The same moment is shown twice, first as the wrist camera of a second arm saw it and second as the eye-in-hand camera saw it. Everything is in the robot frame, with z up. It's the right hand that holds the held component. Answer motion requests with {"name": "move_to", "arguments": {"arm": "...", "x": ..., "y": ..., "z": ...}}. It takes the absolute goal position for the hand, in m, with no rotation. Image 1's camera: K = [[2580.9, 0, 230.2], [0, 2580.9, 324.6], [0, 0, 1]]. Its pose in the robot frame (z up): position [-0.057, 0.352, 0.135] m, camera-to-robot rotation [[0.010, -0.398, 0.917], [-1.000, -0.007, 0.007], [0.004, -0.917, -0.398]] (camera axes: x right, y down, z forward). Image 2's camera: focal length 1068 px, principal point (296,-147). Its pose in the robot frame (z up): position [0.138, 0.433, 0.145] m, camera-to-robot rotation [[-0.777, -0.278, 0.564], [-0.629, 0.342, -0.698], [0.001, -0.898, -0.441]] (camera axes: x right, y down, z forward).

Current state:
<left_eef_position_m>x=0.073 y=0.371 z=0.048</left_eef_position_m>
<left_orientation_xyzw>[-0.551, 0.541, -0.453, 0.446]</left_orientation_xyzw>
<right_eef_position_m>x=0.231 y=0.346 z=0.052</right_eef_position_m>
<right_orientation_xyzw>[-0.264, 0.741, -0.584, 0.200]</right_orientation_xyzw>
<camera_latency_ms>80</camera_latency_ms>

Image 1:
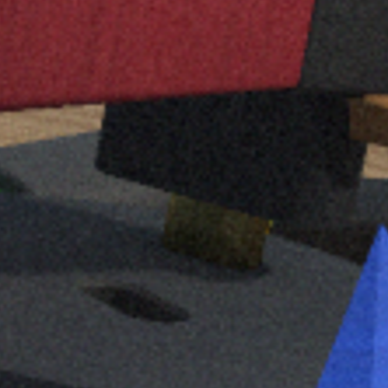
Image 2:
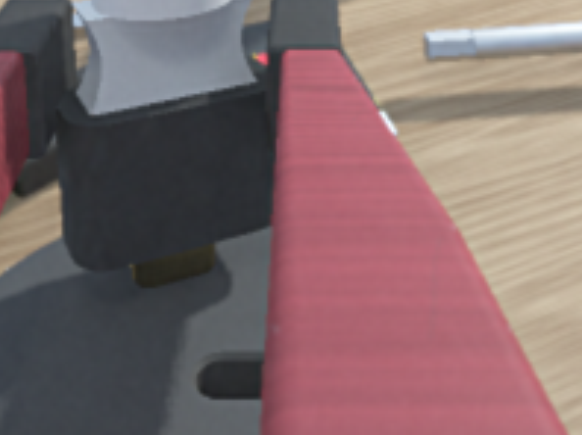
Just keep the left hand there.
{"name": "move_to", "arguments": {"arm": "left", "x": 0.073, "y": 0.371, "z": 0.048}}
